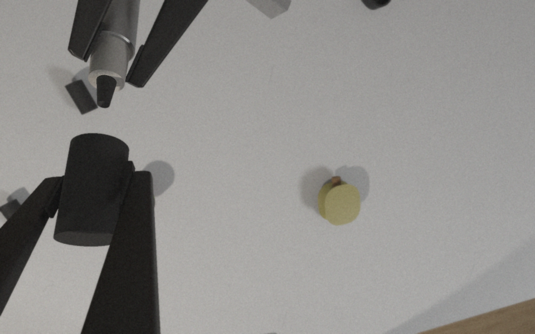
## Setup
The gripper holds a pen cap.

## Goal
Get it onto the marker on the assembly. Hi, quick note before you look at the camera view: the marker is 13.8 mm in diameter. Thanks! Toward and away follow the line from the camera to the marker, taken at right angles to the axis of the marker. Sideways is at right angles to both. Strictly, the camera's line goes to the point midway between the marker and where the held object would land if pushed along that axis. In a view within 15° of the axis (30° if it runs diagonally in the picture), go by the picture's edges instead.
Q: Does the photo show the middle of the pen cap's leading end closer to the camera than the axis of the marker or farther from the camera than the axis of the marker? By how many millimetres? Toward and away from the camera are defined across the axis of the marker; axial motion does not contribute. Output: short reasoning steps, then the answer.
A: Leading end at (100, 146), marker at (103, 104)
Gap along the axis ≈ 14.3 mm
Pushed straight on, it lands at (105, 113)
Its miss has a component of 8.2 px farther from the camera
Scale that way ≈ 1.61 px/mm
Offset = 8.2 / 1.61 = 5.1 mm
Answer: 5.1 mm farther
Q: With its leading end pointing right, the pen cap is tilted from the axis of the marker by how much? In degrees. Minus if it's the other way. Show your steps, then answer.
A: Leading end at (100, 146)
30 mm back along its center line: (89, 229)
If it were straight, that would be at (89, 228)
The difference has a component of 0.0 px left
At about 3.54 px/mm, that's 0.0 / 3.54 = 0.0 mm
Its rear end leans asin(0.0 / 30) = 0° that way
Answer: 0
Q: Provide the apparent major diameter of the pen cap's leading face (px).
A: 59
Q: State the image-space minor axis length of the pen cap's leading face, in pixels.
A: 25
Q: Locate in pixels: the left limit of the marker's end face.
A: (97, 103)
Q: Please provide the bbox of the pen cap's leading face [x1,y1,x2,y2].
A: [70, 132, 129, 158]
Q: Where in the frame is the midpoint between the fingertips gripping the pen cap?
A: (99, 177)
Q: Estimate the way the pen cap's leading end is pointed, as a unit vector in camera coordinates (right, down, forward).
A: [-0.08, -0.90, 0.42]
